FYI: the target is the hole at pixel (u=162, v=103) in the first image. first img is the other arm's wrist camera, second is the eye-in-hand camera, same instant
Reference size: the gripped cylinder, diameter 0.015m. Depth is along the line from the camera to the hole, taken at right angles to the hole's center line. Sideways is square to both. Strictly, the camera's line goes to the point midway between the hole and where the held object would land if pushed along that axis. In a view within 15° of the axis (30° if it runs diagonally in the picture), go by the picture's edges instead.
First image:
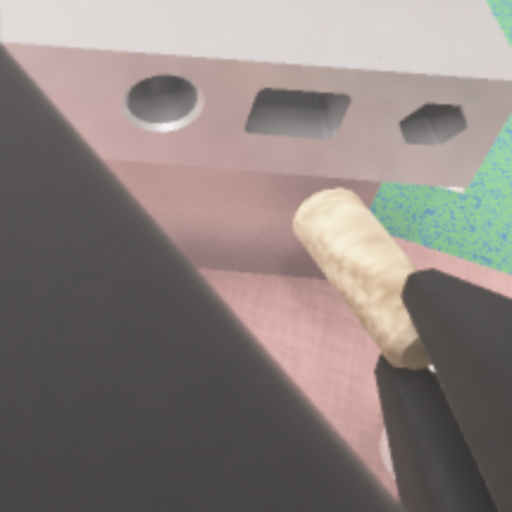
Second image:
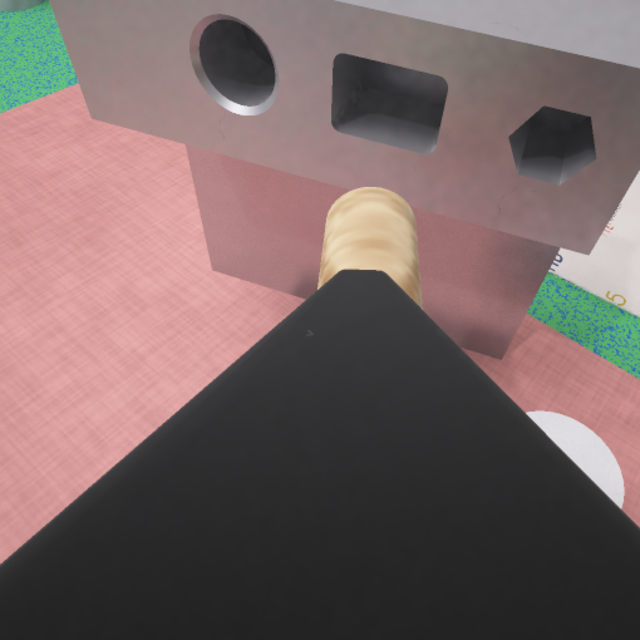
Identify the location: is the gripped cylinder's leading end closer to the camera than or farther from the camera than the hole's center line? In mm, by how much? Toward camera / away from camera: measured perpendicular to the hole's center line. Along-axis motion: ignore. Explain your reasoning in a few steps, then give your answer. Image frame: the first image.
The first image: tip at (321, 209), hole at (162, 103)
The second image: tip at (370, 221), hole at (234, 68)
Let g be the gap along the axis, d the offset away from the first image's camera, and s the offset to the right in the first image
s ≈ 26.9 mm
In the first image it looks 27.0 mm out along the axis: 0.71 g + 0.7 d - 0.05 s = 27.0
In the second image it looks 30.4 mm across the axis (down is positive): 0.93 d + 0.37 s = 30.4
Solving: g = 18.2 mm, d = 22.0 mm
Answer: 22.0 mm farther
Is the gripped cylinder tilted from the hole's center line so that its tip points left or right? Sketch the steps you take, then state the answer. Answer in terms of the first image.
Tip at (321, 209)
30 mm back along its center line: (405, 317)
If it were straight, that would be at (357, 329)
The difference has a component of 51.0 px right
At about 5.65 px/mm, that's 51.0 / 5.65 = 9.0 mm
Its back end leans asin(9.0 / 30) = 17° that way, so its tip points left
Answer: Left
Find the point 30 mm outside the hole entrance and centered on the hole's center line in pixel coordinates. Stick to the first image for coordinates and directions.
(180, 207)
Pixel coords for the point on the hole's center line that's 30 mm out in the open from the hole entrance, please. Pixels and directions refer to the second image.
(141, 156)
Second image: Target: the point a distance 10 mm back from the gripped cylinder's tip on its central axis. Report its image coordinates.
(370, 258)
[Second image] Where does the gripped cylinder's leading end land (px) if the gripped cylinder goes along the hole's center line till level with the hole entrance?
(400, 162)
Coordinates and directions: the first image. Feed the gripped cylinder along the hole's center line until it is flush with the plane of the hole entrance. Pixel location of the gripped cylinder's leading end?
(302, 147)
